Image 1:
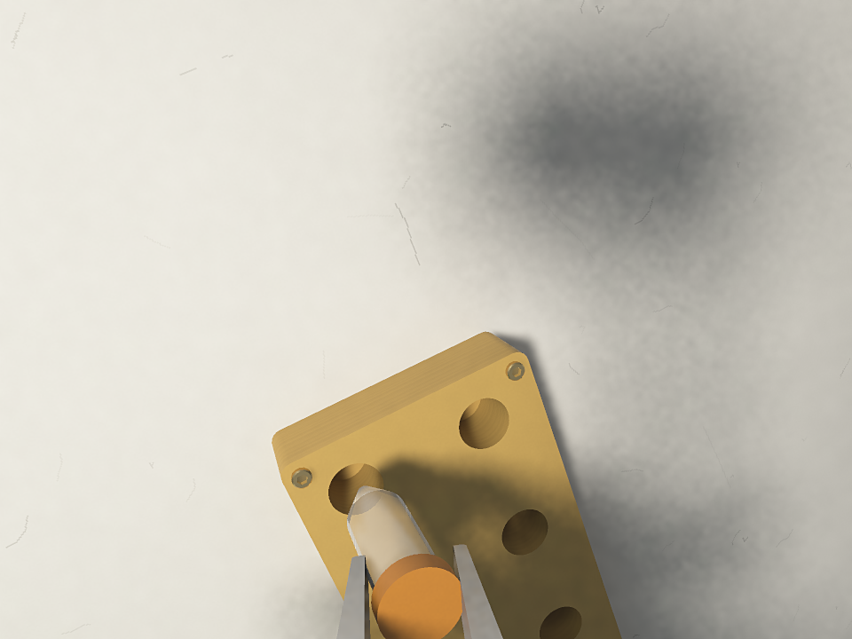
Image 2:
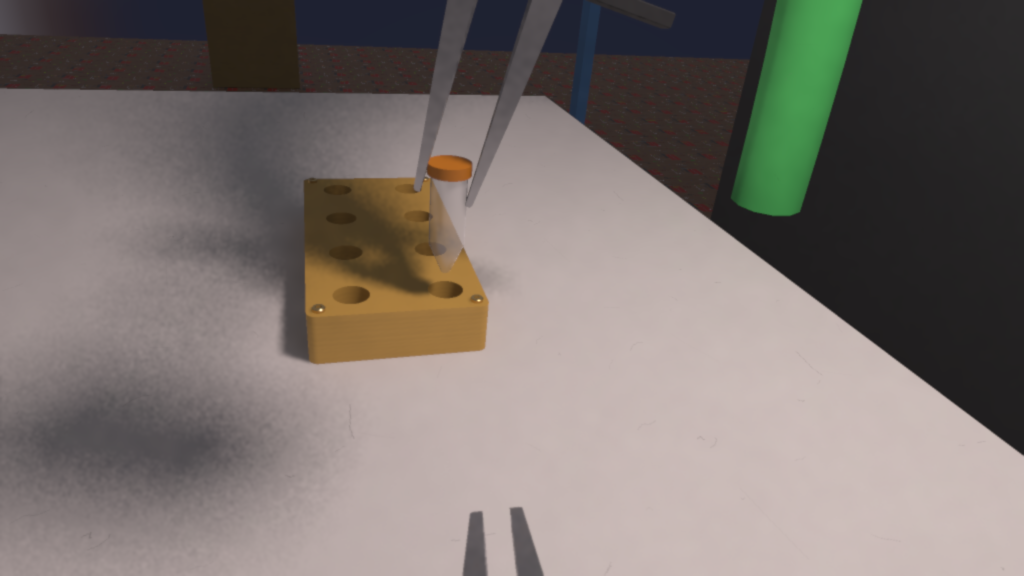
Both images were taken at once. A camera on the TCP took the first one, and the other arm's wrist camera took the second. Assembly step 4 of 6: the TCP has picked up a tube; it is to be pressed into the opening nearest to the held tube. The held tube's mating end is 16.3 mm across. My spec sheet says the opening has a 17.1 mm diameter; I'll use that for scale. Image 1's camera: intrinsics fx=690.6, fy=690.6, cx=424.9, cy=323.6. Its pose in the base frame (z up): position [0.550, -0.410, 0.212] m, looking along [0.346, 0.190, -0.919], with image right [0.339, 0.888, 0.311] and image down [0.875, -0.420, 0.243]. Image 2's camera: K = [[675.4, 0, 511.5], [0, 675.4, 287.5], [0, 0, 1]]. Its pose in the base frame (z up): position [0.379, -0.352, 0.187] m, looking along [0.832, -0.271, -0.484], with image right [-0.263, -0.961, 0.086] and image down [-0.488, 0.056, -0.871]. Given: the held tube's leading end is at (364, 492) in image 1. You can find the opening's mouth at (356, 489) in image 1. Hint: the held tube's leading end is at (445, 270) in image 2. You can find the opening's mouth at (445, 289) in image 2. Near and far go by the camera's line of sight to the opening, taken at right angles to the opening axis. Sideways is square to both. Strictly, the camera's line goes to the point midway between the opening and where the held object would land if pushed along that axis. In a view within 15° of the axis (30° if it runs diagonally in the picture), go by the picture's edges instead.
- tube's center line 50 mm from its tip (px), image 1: (417, 600)
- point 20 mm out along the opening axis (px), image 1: (372, 522)
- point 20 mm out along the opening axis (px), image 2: (447, 252)
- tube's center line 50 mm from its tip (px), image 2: (449, 168)
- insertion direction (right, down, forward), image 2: [-0.09, 0.87, 0.48]
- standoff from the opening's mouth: 13.3 mm
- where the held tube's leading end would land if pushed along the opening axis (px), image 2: (444, 295)
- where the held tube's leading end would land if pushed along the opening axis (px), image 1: (354, 471)
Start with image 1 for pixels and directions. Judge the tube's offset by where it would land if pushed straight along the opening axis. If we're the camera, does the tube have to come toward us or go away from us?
away from us
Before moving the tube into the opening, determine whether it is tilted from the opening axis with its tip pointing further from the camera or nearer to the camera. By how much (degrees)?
0°
